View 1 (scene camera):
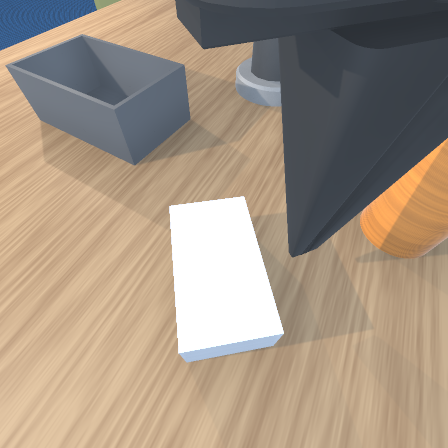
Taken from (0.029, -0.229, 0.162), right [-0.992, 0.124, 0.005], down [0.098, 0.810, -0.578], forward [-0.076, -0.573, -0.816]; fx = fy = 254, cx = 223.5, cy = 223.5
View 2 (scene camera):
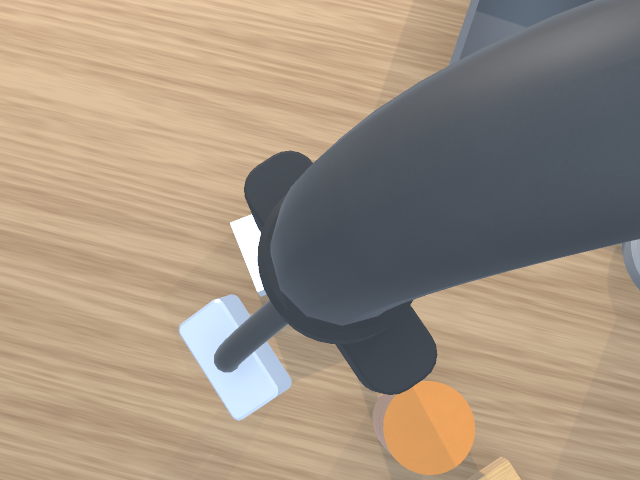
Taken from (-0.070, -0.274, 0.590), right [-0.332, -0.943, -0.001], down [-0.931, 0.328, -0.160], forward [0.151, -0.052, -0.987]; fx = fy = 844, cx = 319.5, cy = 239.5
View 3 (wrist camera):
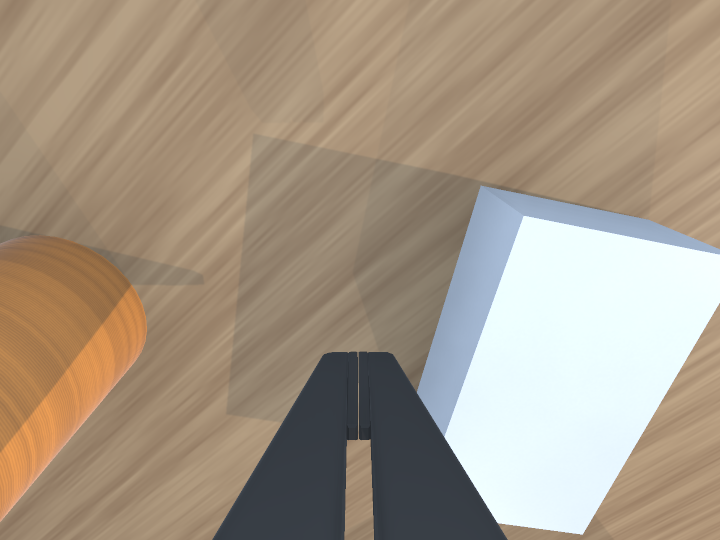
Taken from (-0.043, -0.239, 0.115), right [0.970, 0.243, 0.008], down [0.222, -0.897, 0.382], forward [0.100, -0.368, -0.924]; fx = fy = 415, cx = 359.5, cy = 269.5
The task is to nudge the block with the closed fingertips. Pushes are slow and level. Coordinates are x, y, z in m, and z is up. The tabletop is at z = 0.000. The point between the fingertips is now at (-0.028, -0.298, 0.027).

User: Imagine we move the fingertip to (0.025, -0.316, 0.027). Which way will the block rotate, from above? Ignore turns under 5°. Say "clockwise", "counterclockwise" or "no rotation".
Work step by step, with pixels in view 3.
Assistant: The push goes from (358, 357) to (525, 448).
In view 3, it goes mostly right.
The center of mass is at (533, 365). Projected to the push's height, it's at (550, 391).
The push's line passes below the center of mass.
Pushing right, below the center of mass, turns it counterclockwise.
Answer: counterclockwise

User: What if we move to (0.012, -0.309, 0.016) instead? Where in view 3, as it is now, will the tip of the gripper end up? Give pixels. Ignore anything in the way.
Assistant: (480, 395)
